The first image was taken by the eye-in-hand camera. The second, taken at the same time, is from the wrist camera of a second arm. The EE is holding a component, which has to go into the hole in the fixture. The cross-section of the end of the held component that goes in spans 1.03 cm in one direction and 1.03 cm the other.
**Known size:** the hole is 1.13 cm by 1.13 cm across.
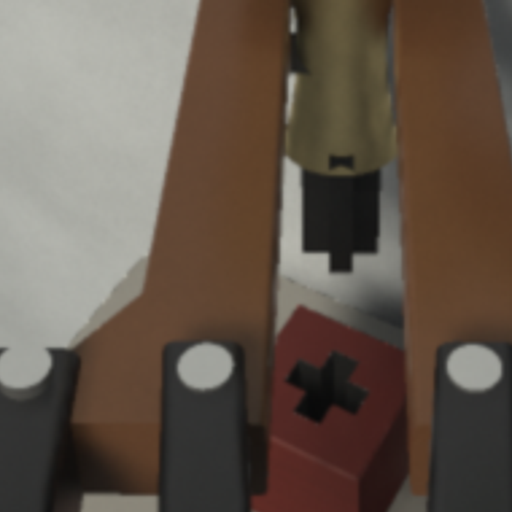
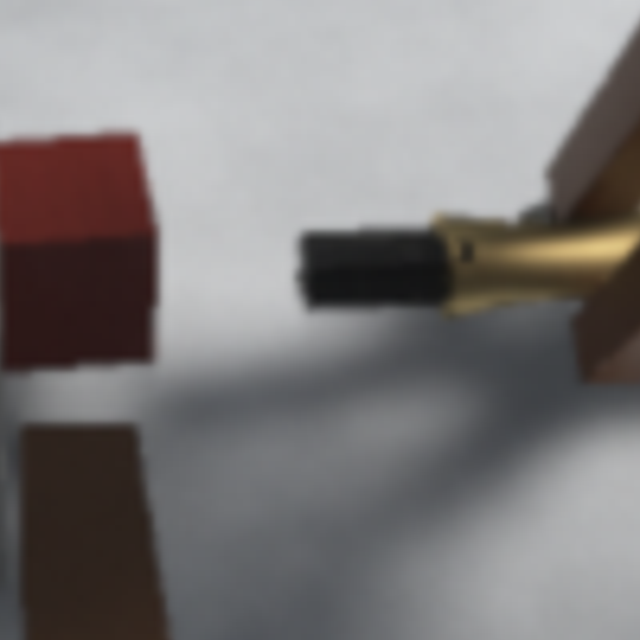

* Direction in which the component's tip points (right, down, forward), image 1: [-0.01, 0.82, 0.57]
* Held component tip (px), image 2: (303, 271)
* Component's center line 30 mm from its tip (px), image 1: (341, 78)
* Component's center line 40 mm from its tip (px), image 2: (597, 258)
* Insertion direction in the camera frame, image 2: [-1.00, 0.07, -0.03]
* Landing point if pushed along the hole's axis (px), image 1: (341, 341)
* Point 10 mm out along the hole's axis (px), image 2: (225, 240)
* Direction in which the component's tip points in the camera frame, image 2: [-1.00, 0.05, -0.07]
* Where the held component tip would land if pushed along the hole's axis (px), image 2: (145, 283)
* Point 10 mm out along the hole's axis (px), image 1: (325, 342)
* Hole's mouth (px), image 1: (326, 386)
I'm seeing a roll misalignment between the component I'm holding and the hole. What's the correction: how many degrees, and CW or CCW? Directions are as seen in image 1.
28° CW
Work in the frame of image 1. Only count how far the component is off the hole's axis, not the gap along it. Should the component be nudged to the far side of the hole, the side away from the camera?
No
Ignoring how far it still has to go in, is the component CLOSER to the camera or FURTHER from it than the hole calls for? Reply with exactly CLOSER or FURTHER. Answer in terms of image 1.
FURTHER
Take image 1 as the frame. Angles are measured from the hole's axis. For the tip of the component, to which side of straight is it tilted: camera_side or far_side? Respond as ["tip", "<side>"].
["tip", "camera_side"]
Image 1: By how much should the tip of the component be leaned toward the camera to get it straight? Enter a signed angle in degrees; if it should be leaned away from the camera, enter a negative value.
-3°
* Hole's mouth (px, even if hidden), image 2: (148, 246)
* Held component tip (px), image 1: (340, 245)
